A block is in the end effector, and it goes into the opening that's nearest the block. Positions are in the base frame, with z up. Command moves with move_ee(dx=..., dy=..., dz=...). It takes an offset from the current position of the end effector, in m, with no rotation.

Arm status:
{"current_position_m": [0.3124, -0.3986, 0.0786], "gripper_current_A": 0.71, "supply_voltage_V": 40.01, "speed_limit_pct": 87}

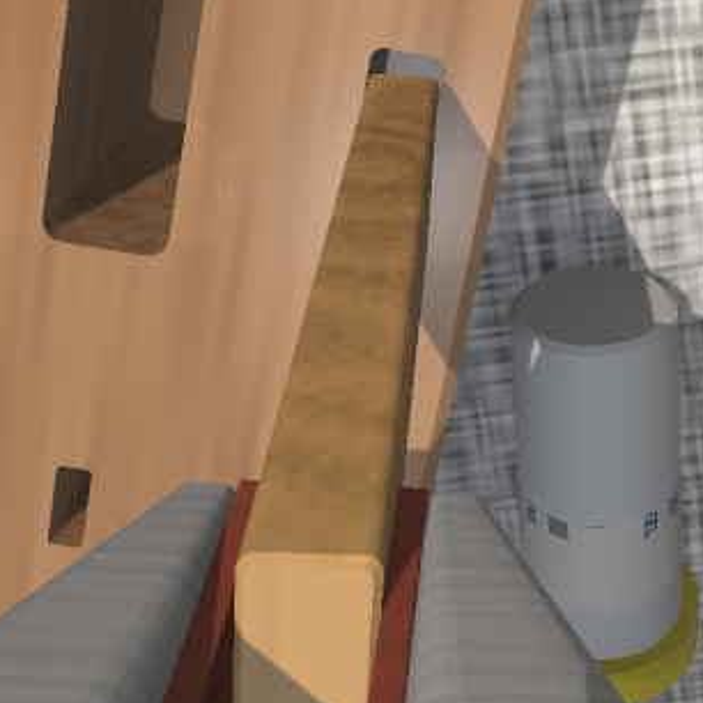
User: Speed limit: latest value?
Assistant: 87%
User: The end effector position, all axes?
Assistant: [0.3124, -0.3986, 0.0786]
